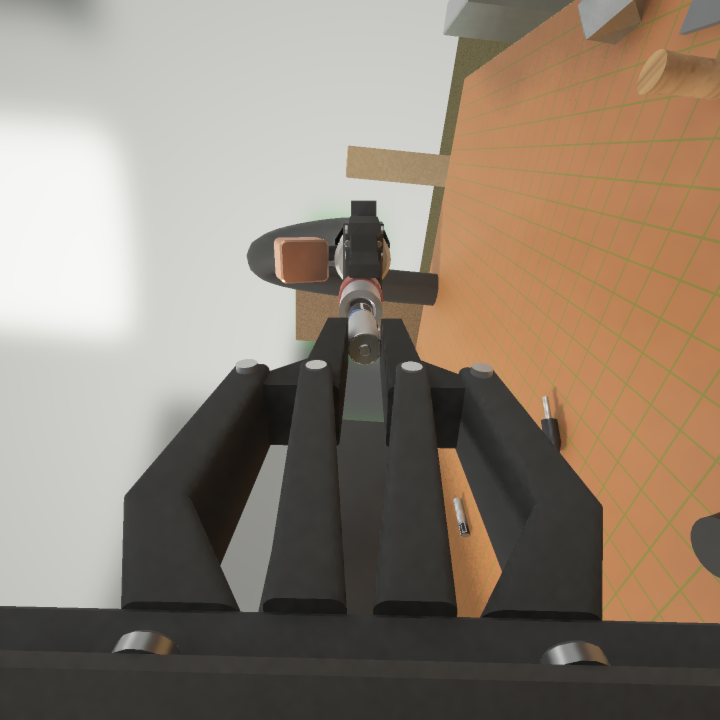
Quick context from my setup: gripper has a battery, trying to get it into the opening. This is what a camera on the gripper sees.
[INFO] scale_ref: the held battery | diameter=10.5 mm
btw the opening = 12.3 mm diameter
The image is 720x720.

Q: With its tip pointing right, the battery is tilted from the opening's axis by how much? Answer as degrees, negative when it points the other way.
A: -1

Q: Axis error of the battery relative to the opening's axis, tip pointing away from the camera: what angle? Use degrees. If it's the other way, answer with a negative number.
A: +2

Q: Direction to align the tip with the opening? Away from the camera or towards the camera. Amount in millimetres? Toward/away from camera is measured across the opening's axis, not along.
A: Away, 4.5 mm
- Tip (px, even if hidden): x=361, y=314
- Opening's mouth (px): x=360, y=311
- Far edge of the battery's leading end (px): x=361, y=326
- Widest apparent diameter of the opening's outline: 26 px
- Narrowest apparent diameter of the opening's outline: 25 px
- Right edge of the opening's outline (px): x=373, y=311
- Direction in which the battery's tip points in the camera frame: [-0.02, -0.36, 0.93]
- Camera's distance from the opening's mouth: 17.7 cm
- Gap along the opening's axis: 21.2 mm
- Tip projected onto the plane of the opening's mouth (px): x=360, y=302
